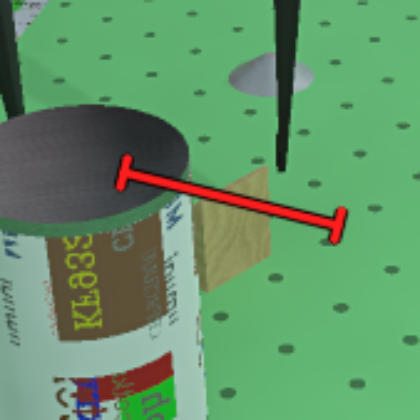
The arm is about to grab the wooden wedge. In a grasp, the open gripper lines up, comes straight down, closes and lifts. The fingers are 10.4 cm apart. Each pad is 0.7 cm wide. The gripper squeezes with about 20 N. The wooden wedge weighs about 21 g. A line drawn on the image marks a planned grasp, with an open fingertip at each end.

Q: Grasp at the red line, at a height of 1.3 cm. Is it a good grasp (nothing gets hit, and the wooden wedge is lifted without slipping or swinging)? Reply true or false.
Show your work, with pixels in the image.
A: Open fingertips: [123, 172] and [338, 225]
Way in: clear.
Between the pads: nothing. They close 0.2 cm to the side of it.
Answer: false
